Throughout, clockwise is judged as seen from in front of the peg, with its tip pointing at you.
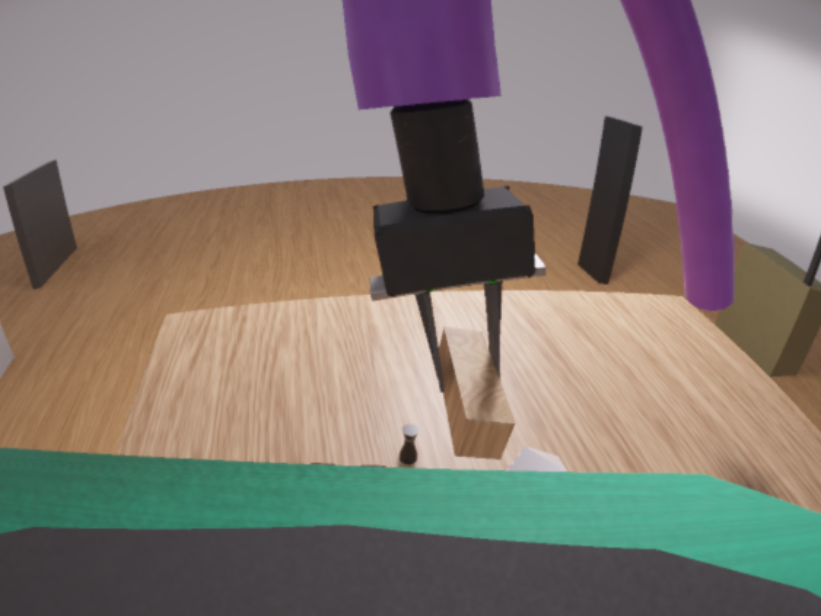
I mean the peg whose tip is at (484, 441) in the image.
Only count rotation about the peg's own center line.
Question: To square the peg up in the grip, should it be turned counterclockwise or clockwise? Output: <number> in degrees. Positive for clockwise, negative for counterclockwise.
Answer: -18
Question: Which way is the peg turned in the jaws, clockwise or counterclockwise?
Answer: Clockwise
